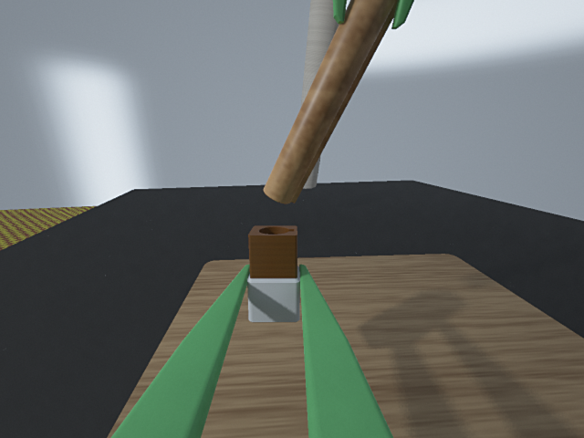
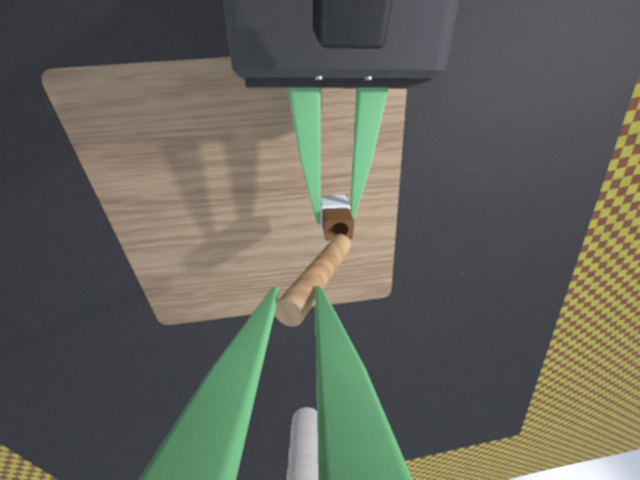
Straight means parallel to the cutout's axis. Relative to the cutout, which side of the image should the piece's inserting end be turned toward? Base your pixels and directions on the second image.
Left

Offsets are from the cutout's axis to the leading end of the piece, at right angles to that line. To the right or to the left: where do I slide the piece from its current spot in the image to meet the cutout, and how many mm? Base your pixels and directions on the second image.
To the right, 2 mm

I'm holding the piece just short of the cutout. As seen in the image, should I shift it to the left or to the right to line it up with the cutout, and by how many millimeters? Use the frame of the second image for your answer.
To the right, 2 mm

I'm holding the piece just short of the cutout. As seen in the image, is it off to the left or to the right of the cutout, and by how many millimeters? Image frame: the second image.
To the left, 2 mm

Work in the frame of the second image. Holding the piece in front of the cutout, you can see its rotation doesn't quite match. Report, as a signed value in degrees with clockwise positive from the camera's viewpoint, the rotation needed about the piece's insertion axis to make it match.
+20 degrees

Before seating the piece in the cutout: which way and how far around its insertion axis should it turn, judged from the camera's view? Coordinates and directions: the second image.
clockwise 20°

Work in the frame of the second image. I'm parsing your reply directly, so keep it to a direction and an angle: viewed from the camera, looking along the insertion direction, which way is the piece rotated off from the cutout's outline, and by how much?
counterclockwise 20°

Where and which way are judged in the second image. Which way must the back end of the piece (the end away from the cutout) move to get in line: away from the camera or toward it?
Away from the camera

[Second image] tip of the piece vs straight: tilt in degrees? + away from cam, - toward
+21°

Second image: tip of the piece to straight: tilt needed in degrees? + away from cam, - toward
-21°
